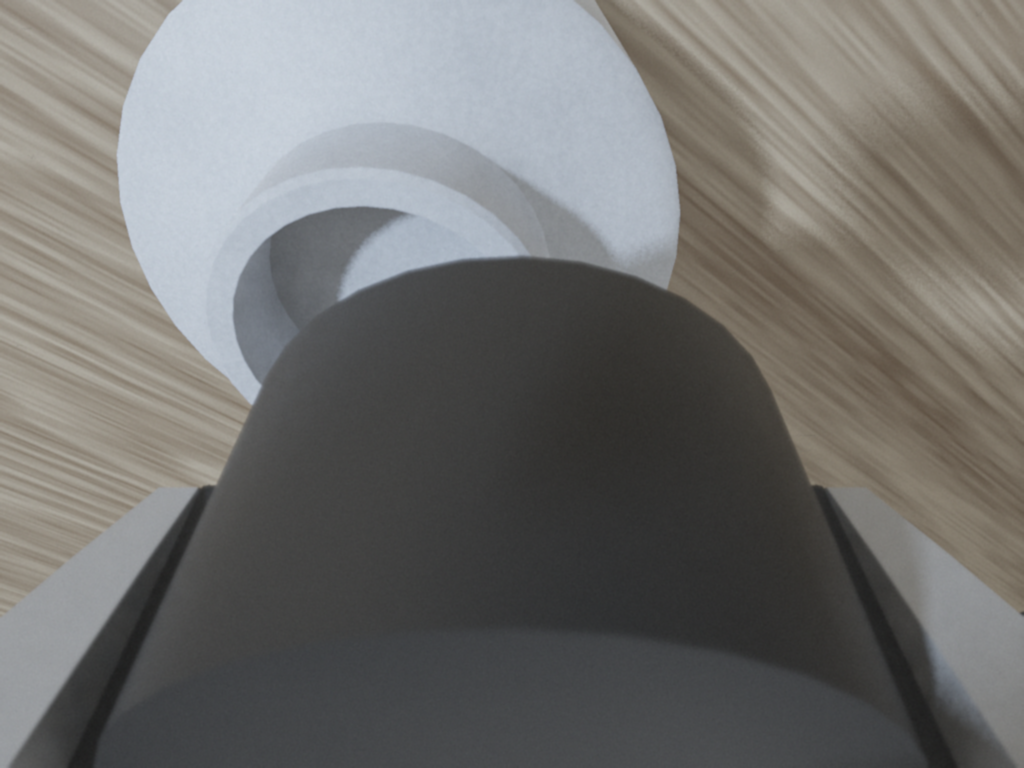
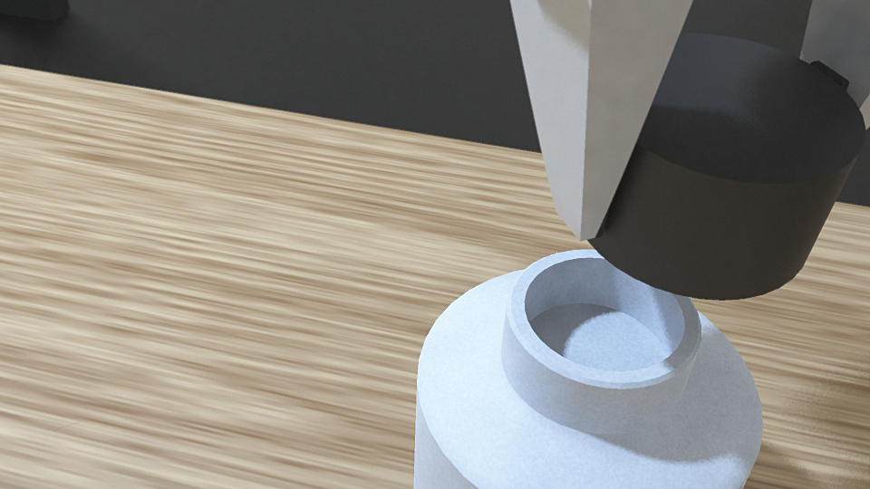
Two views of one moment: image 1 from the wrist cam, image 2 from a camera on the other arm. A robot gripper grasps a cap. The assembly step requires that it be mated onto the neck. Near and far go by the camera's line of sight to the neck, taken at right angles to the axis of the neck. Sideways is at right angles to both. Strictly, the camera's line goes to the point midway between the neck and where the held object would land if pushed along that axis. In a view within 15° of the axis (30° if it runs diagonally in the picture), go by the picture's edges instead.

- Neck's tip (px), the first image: x=380, y=342
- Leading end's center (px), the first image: x=515, y=477
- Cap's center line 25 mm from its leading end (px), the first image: x=510, y=741
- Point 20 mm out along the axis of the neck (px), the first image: x=351, y=450
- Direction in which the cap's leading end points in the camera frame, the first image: [0.02, -0.65, 0.76]
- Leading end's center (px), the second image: x=688, y=215
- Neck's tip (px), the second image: x=603, y=310
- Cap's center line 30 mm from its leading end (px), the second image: x=727, y=101
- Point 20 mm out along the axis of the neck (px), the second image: x=619, y=245
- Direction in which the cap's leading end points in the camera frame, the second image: [-0.04, 0.72, 0.69]
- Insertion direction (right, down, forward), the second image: [-0.03, 0.76, 0.65]
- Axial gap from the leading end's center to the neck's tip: 23.8 mm
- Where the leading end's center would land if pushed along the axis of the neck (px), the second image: x=665, y=292
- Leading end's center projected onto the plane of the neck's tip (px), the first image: x=514, y=343
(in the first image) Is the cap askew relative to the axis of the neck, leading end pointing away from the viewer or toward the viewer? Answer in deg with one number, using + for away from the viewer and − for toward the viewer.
-3
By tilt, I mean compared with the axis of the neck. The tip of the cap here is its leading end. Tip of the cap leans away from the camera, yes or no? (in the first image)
No
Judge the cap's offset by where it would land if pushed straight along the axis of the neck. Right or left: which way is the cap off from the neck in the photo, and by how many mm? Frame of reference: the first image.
Right, 17.1 mm
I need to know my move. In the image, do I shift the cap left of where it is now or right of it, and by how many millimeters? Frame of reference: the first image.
Left of it, 17.1 mm
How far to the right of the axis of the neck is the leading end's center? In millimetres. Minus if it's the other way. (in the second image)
+12.6
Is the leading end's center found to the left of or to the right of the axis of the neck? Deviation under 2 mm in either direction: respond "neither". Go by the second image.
Right
